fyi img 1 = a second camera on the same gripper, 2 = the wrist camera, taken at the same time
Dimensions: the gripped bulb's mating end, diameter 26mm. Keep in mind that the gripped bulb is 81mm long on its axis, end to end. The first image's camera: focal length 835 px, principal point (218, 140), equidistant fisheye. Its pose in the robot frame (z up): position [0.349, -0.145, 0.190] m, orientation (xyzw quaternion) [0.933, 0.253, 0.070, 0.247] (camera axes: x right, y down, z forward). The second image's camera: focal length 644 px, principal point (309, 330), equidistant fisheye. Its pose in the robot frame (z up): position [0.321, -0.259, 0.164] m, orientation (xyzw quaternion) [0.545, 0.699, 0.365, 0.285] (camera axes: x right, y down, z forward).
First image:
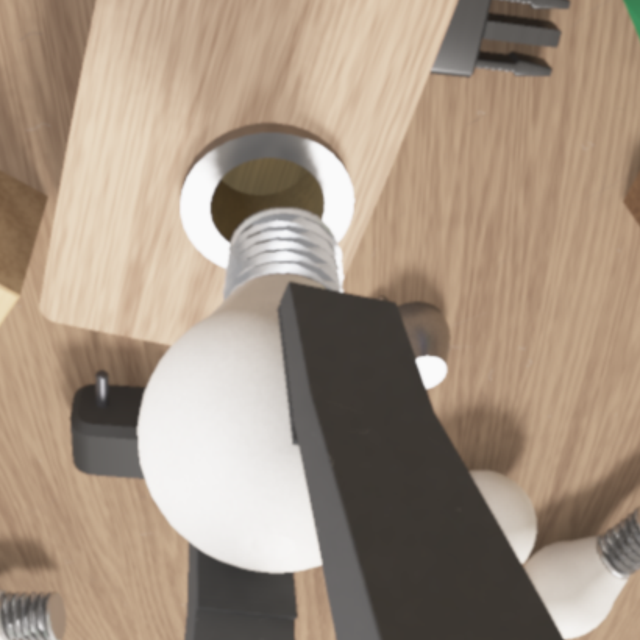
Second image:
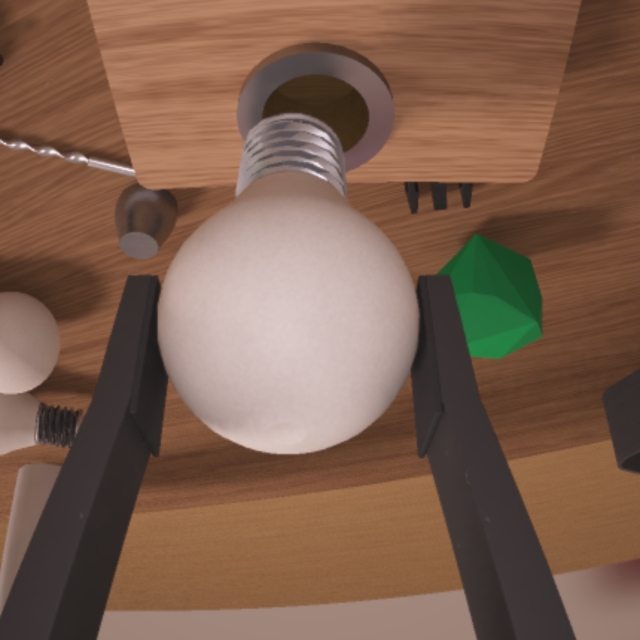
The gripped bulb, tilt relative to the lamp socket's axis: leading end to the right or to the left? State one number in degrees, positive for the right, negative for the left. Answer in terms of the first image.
+5
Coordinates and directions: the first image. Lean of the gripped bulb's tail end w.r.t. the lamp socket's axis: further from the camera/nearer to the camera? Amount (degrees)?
Nearer, 2 deg
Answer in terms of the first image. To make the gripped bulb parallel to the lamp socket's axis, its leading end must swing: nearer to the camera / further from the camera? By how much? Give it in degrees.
Nearer, 2 deg
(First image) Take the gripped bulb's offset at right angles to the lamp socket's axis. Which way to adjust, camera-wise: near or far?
Near.
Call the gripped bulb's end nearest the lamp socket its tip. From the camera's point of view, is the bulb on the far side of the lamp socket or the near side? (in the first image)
The far side
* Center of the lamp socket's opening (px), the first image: (267, 208)
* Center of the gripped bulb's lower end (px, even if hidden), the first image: (284, 251)
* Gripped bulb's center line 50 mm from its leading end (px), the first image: (279, 409)
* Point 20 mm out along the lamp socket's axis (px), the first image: (272, 261)
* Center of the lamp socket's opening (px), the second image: (315, 118)
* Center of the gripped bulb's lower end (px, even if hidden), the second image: (292, 153)
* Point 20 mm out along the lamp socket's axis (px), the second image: (316, 169)
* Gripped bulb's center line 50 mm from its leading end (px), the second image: (288, 298)
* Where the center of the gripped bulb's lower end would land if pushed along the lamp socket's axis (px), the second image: (293, 136)
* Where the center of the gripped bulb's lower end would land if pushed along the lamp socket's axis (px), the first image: (282, 232)
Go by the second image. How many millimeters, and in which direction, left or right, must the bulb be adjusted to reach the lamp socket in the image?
5.7 mm, right
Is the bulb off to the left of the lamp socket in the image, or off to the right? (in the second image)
It's off to the left.
